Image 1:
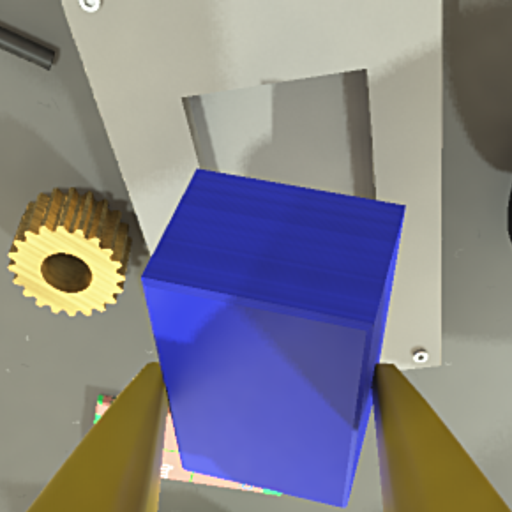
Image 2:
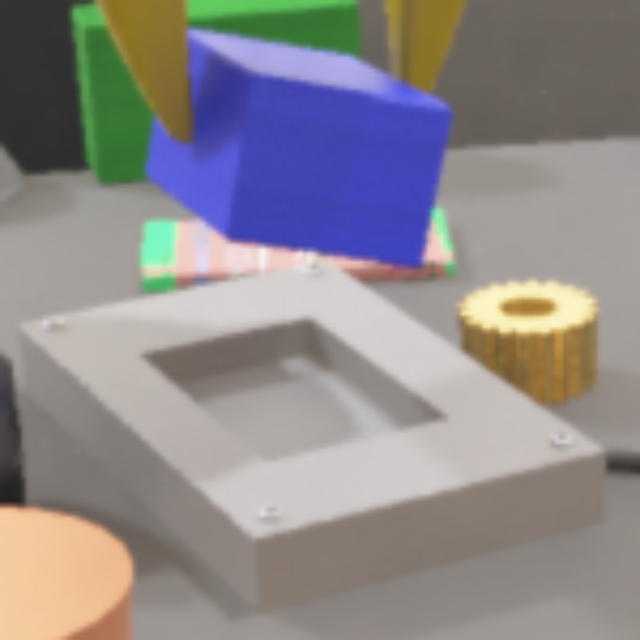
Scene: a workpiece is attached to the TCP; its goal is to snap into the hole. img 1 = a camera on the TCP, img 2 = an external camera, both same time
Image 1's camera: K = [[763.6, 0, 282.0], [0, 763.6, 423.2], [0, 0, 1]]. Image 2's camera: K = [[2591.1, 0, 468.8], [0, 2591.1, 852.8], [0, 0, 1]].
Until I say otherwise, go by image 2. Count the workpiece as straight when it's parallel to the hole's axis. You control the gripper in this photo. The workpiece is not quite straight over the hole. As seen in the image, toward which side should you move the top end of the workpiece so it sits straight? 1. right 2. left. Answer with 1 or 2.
2

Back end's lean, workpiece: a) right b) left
a

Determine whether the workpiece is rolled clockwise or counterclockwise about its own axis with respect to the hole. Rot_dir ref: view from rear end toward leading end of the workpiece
Clockwise

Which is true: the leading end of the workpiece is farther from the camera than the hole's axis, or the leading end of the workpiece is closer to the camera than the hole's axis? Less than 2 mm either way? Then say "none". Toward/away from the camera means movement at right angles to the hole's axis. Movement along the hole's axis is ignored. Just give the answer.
none

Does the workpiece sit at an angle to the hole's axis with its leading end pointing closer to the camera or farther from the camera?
Closer

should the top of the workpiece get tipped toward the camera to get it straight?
yes
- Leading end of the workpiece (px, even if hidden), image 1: (297, 300)
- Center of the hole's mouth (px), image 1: (293, 209)
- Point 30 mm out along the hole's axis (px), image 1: (296, 297)
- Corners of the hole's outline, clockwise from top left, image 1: (181, 97), (367, 68), (383, 297), (238, 315)
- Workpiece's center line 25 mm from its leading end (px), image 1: (262, 401)
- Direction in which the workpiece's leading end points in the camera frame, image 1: [0.26, -0.80, 0.54]
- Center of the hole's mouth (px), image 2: (289, 385)
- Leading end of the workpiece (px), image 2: (279, 222)
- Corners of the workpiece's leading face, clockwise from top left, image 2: (151, 180), (323, 205), (416, 268), (228, 242)
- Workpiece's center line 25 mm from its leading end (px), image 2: (303, 80)
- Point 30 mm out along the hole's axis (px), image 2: (280, 228)
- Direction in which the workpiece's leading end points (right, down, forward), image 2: [-0.20, 0.91, 0.36]
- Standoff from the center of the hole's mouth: 31.1 mm
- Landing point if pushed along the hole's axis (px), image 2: (288, 386)
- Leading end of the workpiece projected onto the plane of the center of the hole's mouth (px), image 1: (295, 208)
